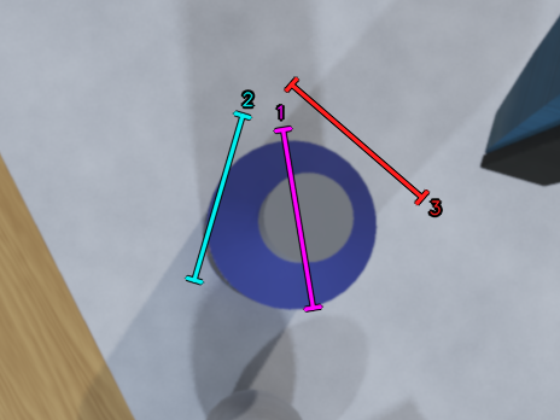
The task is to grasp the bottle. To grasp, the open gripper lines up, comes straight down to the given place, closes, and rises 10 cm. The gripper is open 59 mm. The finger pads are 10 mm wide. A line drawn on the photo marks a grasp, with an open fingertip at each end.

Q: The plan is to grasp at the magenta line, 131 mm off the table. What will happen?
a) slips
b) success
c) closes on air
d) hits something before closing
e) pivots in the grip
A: b
